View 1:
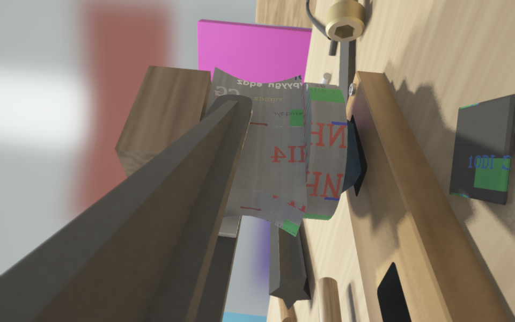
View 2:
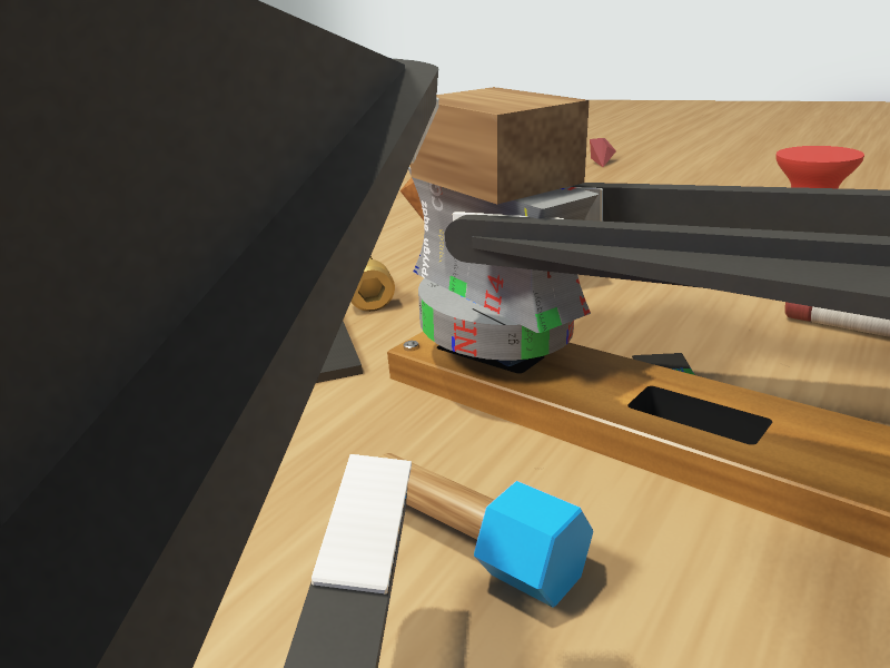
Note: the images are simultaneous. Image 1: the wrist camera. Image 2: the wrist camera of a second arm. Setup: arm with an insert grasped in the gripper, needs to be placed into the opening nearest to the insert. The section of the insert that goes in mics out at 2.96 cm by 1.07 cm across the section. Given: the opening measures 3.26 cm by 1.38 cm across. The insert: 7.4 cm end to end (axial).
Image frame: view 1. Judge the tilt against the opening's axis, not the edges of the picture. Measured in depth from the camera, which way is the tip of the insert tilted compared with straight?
Away from the camera
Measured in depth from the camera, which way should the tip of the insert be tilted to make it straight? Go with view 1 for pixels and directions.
Toward the camera
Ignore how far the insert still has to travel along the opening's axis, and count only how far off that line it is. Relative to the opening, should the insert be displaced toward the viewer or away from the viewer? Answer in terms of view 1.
Away from the viewer
